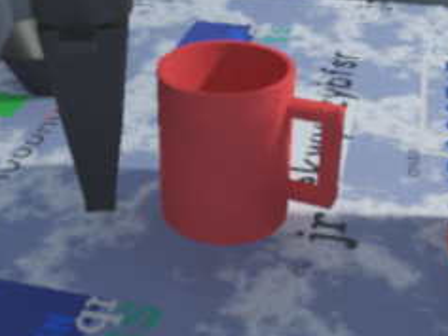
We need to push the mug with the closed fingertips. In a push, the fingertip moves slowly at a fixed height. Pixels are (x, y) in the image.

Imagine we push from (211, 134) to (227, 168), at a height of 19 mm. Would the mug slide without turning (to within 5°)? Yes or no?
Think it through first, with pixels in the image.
In the image, it goes mostly down.
The center of mass is at (235, 151). Projected to the push's height, it's at (234, 181).
The push's line passes through the center of mass.
Pushing down, through the center of mass, slides it with almost no turn.
Answer: Yes
